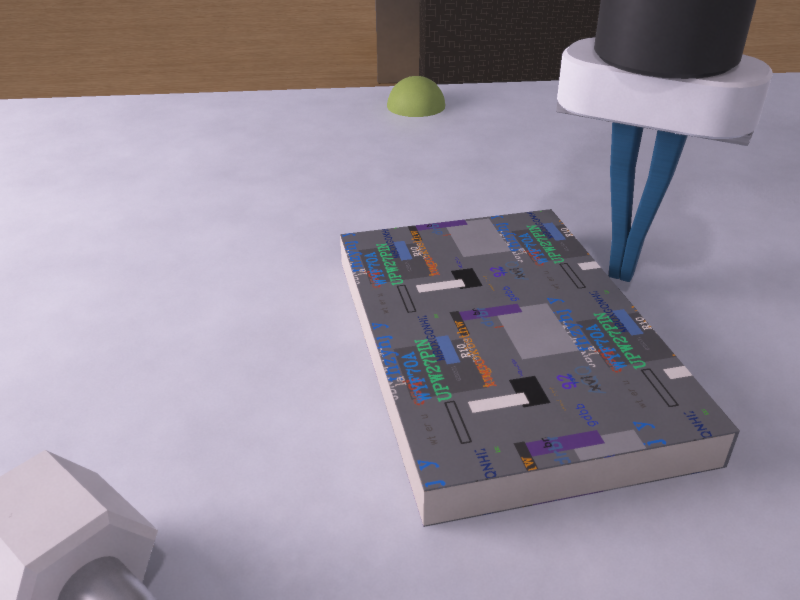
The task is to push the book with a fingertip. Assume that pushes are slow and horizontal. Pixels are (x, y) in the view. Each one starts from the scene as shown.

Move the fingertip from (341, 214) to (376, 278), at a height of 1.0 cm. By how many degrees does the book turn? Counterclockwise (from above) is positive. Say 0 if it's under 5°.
8

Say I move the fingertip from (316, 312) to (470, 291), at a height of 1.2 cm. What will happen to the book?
It slides, and turns clockwise by about 25° (seen from above).

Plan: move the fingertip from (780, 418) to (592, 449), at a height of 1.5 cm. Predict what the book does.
It slides, and turns clockwise by about 25° (seen from above).
